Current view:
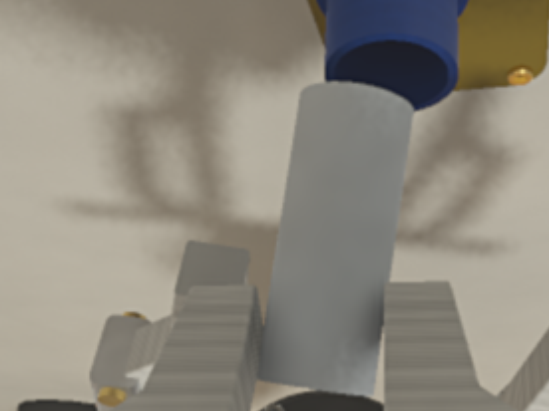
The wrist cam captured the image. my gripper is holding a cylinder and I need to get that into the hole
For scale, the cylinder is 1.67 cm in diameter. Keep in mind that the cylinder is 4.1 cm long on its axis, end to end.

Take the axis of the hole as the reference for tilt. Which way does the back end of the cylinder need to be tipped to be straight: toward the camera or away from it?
The back end needs to be tipped toward the camera.
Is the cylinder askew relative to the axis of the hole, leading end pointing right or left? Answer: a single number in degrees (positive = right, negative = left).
+7
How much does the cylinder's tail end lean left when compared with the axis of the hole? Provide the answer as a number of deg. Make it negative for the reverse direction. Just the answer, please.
+7
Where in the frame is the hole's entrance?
[391, 77]
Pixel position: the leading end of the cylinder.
[356, 104]
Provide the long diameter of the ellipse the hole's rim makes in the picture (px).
115 px
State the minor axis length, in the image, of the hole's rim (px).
69 px
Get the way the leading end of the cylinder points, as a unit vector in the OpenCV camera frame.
[0.14, -0.99, 0.08]
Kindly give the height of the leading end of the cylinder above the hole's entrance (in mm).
5.1 mm
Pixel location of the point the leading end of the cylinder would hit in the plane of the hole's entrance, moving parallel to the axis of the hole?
[357, 74]
